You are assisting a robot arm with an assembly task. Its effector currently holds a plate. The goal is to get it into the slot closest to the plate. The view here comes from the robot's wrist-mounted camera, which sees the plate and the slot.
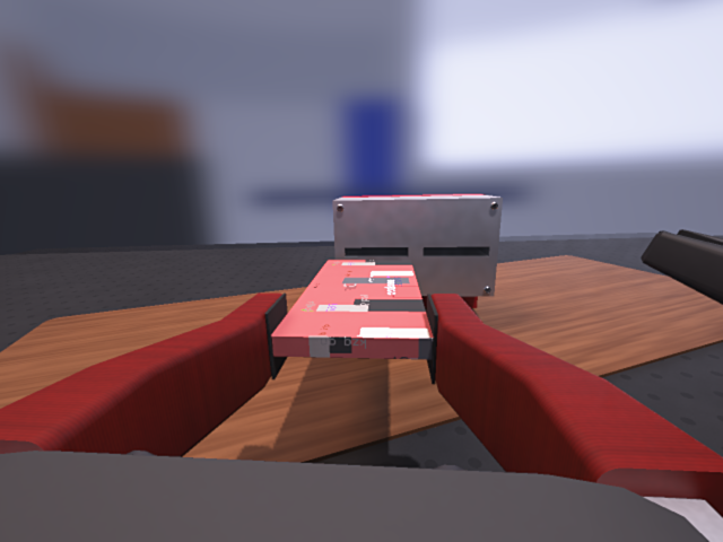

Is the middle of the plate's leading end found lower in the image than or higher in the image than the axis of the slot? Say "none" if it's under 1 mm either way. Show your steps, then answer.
Leading end at x=369, y=265, slot at x=376, y=252
Gap along the axis ≈ 57.4 mm
Pushed straight in, it lands at x=373, y=246
Its miss has a component of 5.6 px toward the top of the picture
Scale that way ≈ 1.32 px/mm
Offset = 5.6 / 1.32 = 4.2 mm
Answer: Higher

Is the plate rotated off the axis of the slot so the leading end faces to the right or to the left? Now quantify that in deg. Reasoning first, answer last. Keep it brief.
Leading end at x=369, y=265
50 mm back along its center line: x=362, y=294
If it were straight, that would be at x=362, y=295
The difference has a component of 0.1 px to the right
At about 2.35 px/mm, that's 0.1 / 2.35 = 0.0 mm
Its back end leans asin(0.0 / 50) = 0° that way
Answer: 0 degrees

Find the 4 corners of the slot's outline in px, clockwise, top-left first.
x=344, y=247, x=408, y=247, x=408, y=256, x=344, y=257

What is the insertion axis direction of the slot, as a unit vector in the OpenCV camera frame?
[0.08, -0.26, 0.96]

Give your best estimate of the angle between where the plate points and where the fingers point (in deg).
0 degrees

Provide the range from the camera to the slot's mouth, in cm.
24.4 cm

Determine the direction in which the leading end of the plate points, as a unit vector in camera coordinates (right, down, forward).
[0.08, -0.26, 0.96]

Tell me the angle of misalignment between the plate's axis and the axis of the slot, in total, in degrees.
0 degrees
